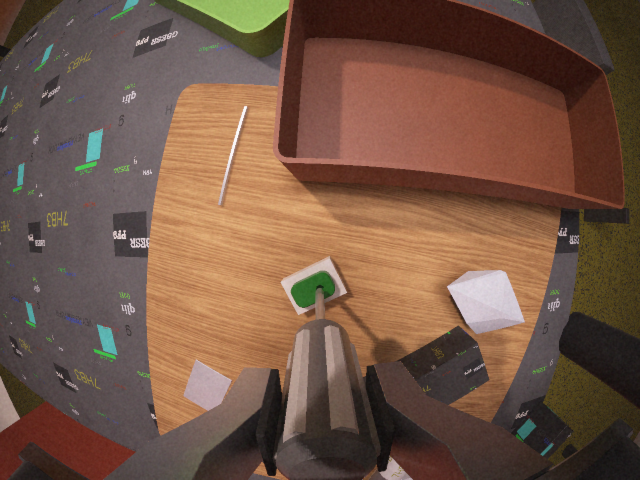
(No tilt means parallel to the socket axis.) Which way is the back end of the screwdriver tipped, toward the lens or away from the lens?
Away from the lens
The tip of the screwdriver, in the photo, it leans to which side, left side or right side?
left
